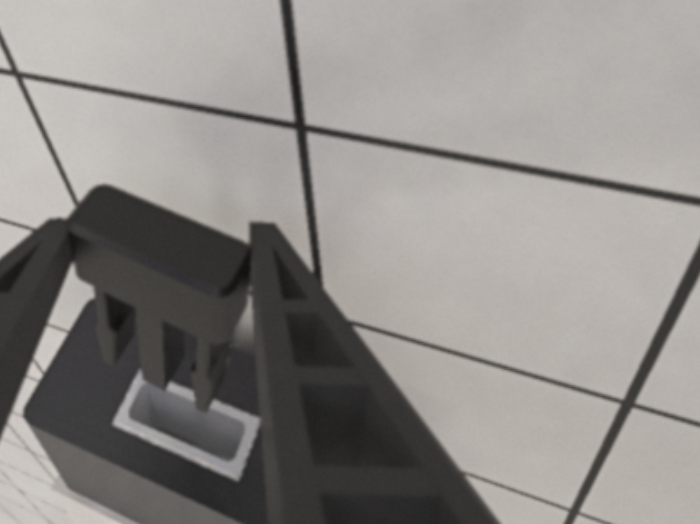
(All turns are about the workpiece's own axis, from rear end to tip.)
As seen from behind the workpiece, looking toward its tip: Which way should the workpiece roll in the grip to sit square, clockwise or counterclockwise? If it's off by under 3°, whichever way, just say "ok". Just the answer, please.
counterclockwise
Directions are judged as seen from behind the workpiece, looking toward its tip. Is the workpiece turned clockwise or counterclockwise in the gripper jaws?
clockwise
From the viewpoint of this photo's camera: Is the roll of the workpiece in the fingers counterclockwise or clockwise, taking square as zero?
clockwise
